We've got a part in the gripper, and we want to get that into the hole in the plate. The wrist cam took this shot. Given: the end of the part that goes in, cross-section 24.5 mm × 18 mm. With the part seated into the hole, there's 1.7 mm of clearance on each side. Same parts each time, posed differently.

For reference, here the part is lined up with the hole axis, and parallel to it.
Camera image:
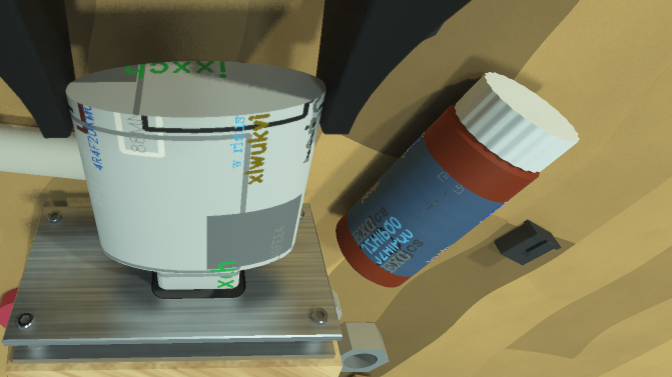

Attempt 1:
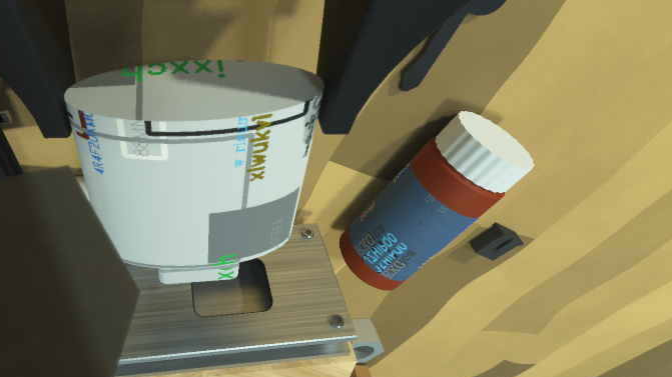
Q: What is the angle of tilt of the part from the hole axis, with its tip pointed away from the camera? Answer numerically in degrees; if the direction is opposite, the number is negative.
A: 3
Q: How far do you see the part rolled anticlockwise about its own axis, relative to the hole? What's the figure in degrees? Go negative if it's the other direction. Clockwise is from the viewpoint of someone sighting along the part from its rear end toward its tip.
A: -1
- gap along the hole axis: 29 mm

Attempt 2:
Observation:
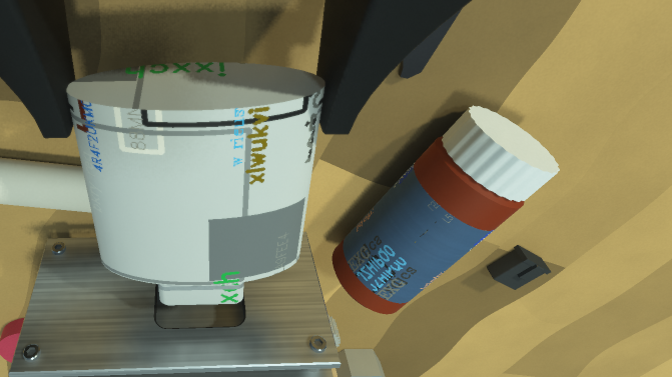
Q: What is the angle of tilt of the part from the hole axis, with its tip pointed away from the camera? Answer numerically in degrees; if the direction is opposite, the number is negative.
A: -3
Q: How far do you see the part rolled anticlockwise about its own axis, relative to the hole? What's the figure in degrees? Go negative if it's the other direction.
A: -1
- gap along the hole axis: 12 mm

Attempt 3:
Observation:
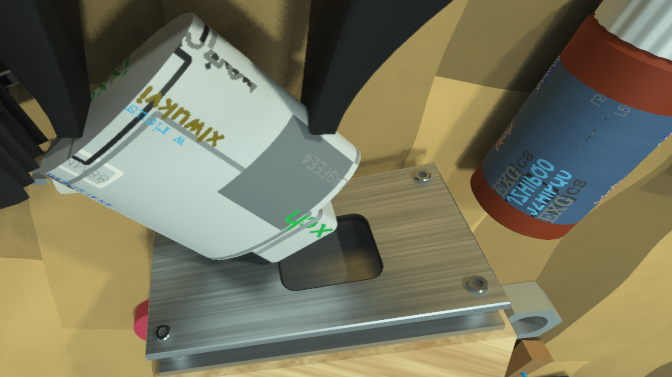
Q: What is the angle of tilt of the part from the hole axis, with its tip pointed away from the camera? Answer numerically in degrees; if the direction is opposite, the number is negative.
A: 2
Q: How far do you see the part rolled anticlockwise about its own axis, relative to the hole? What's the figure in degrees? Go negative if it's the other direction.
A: 0
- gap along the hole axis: 9 mm

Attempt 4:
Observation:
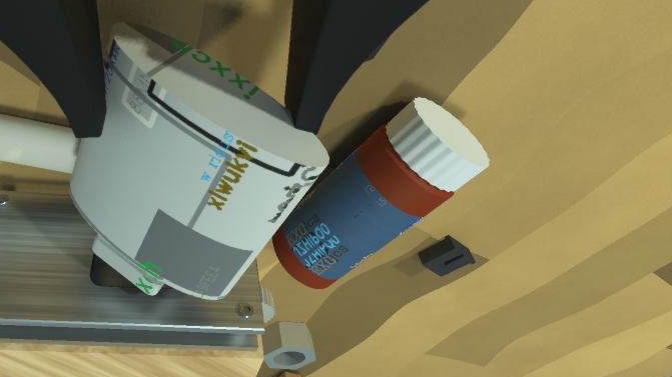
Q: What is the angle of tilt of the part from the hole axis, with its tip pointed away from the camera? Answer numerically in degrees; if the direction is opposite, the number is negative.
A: 2
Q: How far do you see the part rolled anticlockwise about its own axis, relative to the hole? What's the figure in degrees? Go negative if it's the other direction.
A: -31
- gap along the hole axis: 8 mm

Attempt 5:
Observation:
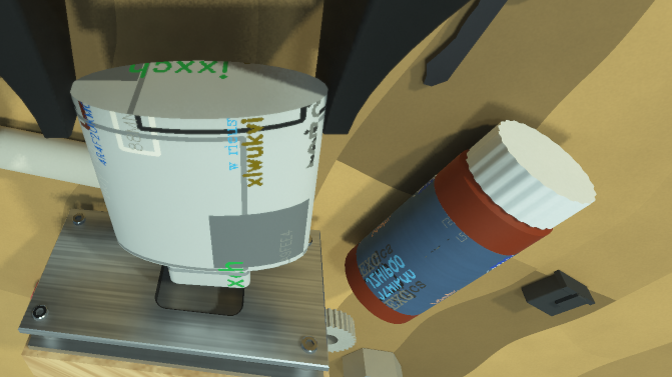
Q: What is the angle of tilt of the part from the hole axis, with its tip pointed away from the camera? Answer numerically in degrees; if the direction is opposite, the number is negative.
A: 0
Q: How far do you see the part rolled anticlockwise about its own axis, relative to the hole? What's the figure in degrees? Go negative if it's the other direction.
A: 1
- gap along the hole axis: 12 mm

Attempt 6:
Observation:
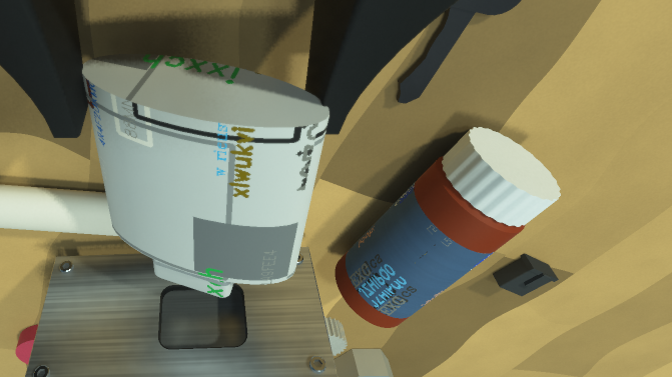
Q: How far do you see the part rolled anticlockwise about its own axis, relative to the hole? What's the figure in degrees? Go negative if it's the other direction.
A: -20
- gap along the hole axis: 21 mm
